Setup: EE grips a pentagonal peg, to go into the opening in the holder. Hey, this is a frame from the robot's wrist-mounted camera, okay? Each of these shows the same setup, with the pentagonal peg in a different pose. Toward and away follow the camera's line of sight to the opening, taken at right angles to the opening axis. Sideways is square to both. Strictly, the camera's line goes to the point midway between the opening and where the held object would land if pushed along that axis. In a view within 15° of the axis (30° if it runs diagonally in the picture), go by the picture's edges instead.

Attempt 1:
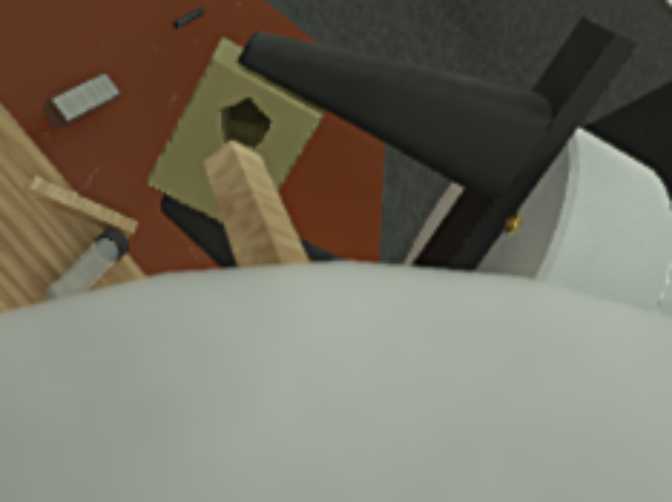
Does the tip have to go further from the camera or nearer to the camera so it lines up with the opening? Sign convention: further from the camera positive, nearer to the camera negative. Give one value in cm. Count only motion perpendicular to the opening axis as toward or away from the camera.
0.04
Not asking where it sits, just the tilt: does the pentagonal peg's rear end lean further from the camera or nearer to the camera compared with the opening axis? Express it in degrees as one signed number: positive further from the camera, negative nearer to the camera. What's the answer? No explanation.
5
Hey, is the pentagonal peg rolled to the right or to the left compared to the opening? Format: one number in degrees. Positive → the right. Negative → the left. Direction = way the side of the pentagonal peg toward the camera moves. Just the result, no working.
-12

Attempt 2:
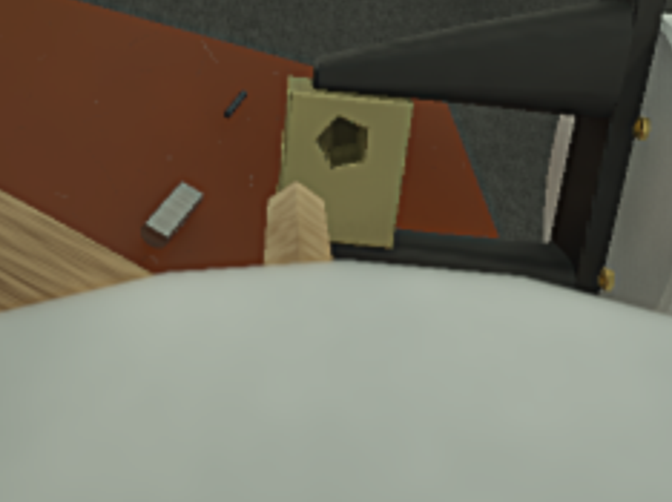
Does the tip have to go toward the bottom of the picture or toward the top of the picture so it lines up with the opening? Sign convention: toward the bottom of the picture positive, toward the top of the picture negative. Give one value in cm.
-0.70
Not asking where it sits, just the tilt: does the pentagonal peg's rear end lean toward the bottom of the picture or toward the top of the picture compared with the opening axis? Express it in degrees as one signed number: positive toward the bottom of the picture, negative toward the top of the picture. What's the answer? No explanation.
2
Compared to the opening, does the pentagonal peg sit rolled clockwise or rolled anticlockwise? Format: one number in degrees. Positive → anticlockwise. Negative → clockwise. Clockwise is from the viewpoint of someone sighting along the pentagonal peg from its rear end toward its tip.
-13

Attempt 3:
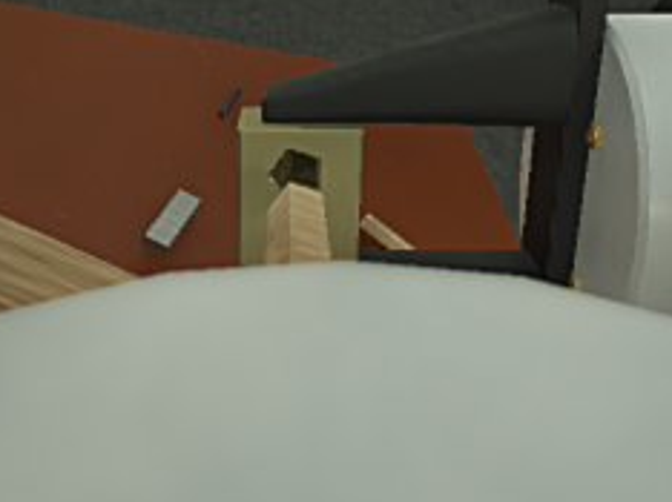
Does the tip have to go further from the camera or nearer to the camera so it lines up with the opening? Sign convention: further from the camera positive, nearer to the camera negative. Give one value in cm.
0.00
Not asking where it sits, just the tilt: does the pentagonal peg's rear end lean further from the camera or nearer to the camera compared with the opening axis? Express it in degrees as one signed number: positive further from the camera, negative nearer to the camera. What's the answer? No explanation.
0
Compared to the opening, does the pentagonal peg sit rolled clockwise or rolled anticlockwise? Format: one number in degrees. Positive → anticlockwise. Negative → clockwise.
0

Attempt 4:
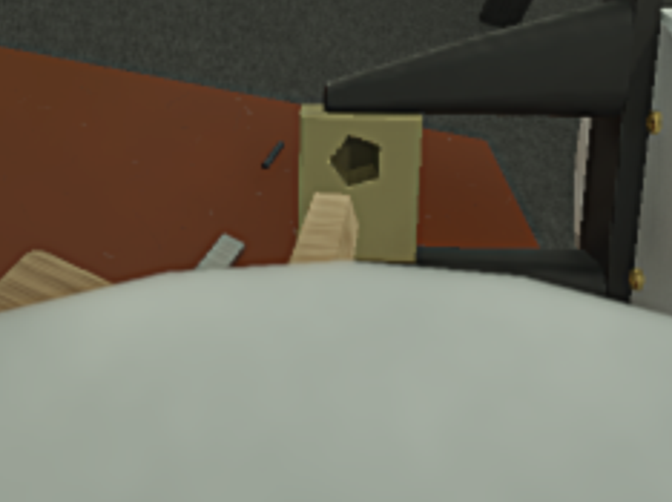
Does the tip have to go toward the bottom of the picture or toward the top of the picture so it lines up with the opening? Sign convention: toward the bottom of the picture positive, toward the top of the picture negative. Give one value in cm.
-0.57
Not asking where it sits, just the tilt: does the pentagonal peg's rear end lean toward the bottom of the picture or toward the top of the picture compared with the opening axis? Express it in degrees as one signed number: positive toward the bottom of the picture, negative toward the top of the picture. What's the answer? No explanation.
4
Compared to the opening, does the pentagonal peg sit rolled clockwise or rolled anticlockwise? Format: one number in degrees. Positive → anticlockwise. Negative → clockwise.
17

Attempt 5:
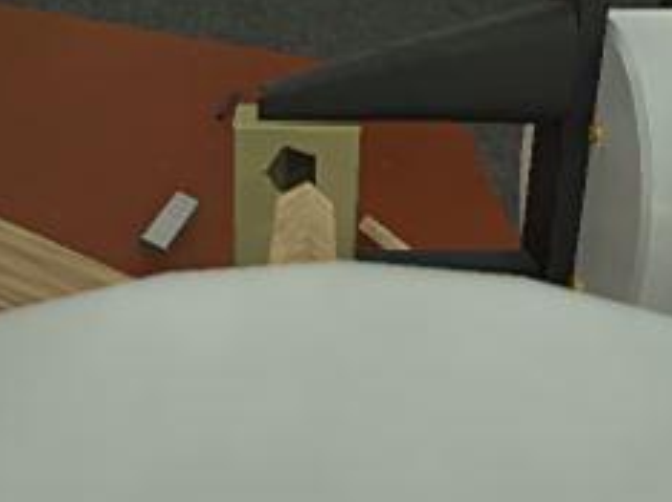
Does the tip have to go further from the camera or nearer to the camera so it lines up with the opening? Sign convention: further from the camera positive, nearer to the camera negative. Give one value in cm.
-0.15
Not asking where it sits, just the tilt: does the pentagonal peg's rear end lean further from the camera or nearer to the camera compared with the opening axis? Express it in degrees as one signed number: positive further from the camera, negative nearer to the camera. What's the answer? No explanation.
0
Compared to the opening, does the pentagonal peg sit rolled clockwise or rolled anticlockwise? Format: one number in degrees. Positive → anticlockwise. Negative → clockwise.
-25

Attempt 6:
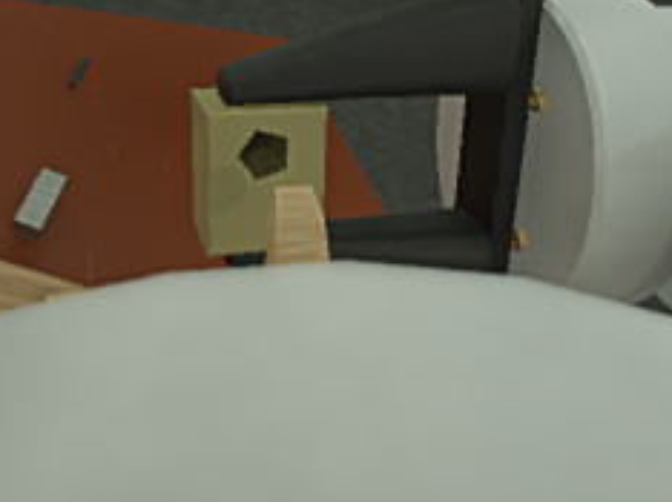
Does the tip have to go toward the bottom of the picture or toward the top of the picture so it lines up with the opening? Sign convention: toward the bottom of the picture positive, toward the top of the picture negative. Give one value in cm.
-0.25
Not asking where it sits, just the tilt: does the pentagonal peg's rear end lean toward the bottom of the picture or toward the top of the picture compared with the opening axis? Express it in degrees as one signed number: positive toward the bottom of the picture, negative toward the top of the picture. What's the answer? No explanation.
-3
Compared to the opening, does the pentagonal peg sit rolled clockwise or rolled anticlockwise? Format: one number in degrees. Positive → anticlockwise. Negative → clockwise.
23

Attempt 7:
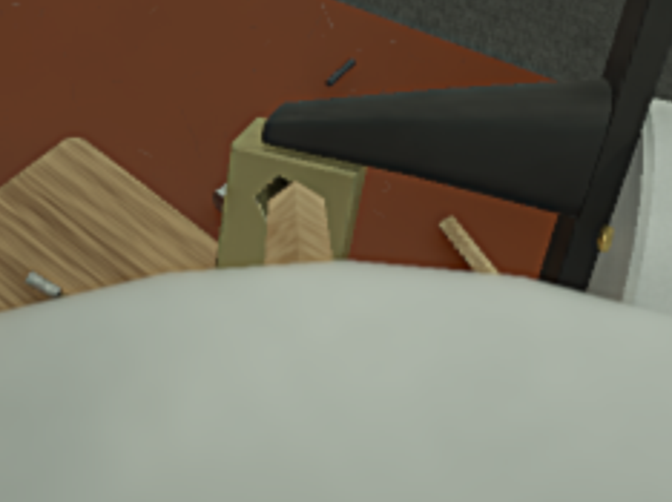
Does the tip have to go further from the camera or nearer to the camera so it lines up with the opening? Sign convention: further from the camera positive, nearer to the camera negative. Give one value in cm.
0.63
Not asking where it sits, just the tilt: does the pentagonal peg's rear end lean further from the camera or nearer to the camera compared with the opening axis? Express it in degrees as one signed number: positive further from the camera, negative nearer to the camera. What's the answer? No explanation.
-9
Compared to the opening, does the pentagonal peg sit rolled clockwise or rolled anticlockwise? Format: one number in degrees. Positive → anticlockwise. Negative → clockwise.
-6
